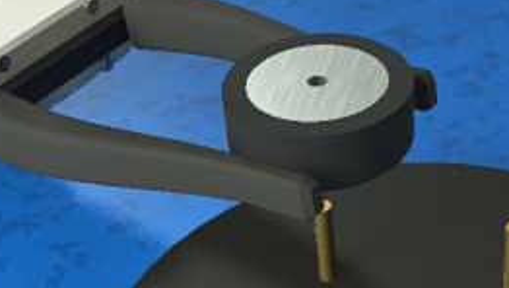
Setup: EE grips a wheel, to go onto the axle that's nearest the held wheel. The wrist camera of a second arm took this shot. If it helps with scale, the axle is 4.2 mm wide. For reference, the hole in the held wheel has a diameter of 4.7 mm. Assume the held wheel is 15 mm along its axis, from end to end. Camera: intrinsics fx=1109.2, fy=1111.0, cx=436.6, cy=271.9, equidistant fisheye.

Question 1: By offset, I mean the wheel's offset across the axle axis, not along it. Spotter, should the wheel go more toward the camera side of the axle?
Yes
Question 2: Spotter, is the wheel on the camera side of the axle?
No
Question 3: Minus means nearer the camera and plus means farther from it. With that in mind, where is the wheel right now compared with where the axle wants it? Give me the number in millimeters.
+1.1 mm
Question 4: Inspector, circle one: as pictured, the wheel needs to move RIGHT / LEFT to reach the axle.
Left
